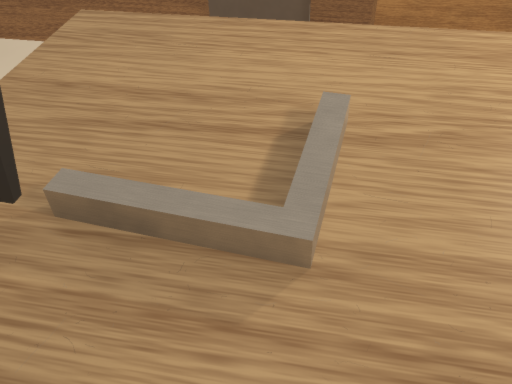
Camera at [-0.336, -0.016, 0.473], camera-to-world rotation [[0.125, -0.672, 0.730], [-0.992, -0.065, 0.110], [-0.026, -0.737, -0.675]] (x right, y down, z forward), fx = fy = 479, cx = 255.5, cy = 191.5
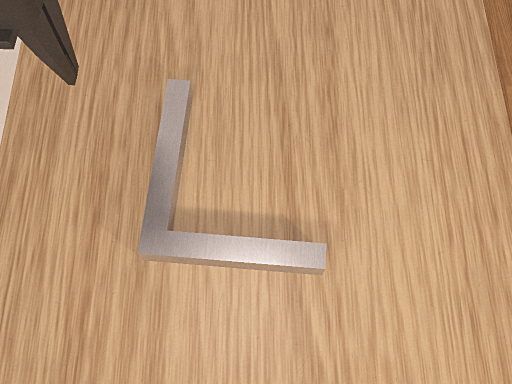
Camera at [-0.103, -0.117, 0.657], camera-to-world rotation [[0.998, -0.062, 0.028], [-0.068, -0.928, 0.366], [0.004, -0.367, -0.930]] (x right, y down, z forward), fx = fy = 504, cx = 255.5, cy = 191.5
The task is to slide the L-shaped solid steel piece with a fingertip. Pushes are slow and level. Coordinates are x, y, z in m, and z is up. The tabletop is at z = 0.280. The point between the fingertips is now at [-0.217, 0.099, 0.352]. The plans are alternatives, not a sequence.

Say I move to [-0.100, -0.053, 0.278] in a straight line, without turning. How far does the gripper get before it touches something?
About 0.143 m

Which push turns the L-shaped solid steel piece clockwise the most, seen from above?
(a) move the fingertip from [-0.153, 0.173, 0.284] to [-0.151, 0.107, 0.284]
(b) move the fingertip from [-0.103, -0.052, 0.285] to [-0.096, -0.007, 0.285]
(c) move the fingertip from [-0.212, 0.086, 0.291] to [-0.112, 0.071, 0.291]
(c)

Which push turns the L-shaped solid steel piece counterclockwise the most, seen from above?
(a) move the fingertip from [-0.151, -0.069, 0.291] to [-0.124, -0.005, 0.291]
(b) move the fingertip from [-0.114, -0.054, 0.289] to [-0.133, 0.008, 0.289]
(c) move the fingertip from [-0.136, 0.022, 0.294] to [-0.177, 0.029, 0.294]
(a)
